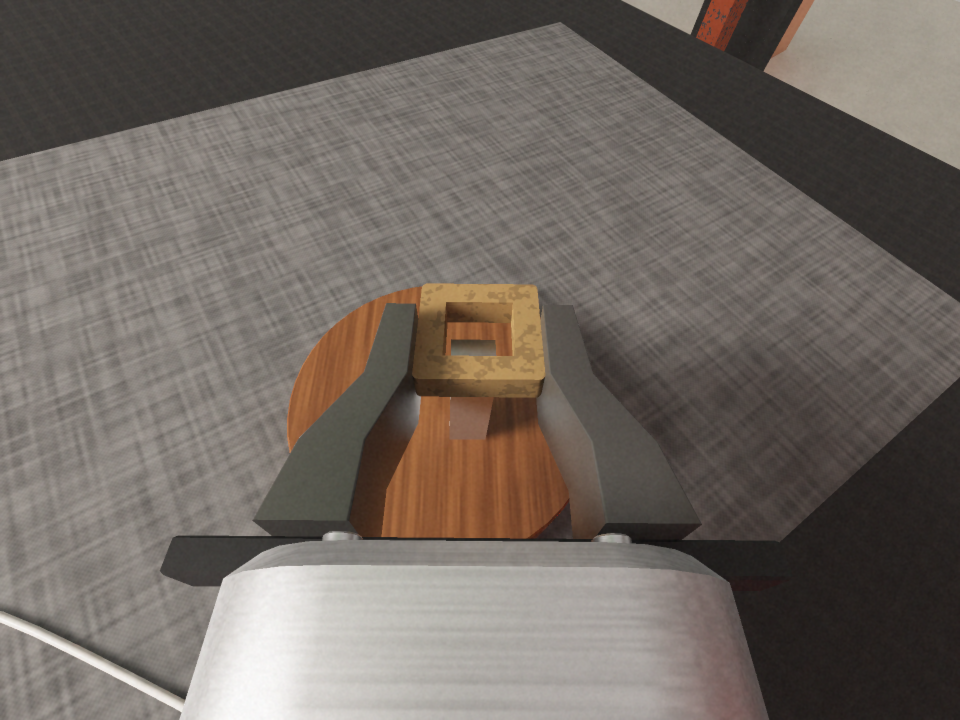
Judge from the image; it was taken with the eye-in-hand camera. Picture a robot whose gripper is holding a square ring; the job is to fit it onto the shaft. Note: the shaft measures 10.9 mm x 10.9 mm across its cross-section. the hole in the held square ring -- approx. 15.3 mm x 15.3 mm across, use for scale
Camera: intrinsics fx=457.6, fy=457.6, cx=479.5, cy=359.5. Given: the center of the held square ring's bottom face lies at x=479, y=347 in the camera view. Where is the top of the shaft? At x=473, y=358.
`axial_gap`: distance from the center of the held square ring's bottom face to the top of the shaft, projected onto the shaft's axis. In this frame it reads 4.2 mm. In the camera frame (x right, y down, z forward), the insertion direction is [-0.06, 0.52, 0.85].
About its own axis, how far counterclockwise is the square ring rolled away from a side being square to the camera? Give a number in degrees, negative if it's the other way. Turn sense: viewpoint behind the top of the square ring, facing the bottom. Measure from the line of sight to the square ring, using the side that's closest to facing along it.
-0.2

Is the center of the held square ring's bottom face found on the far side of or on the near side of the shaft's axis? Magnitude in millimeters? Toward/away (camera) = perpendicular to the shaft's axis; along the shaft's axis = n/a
Far side, 0.5 mm

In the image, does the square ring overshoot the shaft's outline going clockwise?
Yes.

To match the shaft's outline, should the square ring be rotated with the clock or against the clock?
against

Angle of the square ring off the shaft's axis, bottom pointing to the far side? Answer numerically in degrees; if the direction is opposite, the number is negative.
-4.5

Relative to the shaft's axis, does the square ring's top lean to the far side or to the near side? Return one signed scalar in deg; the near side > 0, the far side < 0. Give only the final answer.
-4.5

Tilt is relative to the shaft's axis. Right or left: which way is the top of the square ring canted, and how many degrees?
Left, 3.7 degrees

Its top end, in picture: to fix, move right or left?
right
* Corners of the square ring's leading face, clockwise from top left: x=425, y=304, x=533, y=305, x=541, y=398, x=415, y=397
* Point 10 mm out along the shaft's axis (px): x=476, y=334
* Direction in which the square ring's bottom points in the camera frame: [-0.01, 0.59, 0.81]
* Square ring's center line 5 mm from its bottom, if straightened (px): x=480, y=335
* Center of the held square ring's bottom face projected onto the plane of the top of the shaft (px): x=478, y=357
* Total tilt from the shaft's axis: 5.8°
